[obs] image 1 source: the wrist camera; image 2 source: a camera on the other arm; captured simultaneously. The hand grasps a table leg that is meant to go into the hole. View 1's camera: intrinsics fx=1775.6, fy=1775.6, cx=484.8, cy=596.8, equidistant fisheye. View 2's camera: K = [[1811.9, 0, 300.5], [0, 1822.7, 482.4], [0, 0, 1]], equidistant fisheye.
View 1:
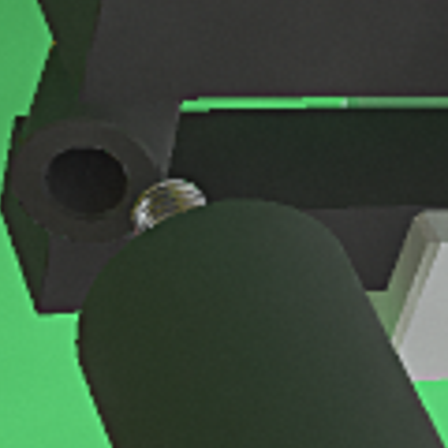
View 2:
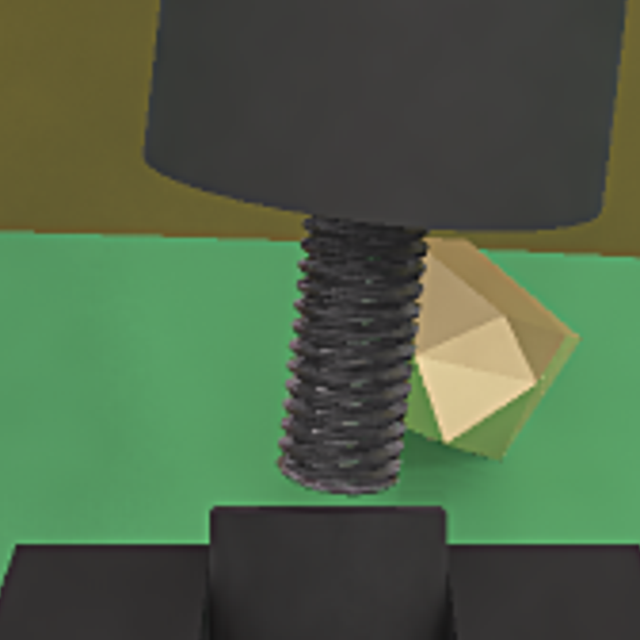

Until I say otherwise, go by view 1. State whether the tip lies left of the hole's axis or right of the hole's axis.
right
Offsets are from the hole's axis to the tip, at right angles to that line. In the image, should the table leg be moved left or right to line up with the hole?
Left
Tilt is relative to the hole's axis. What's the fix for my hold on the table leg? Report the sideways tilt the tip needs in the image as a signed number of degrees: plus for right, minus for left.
20°
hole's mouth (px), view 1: [85, 183]
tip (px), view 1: [167, 210]
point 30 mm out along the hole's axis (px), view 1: [36, 378]
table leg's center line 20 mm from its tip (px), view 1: [219, 326]
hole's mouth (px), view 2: [328, 506]
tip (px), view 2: [337, 474]
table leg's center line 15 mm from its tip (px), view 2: [365, 241]
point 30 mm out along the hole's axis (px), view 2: [327, 69]
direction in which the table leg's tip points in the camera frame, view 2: [-0.11, 0.93, 0.35]
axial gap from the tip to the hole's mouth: 2.1 mm
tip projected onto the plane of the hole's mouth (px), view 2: [337, 508]
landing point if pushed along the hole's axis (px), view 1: [169, 197]
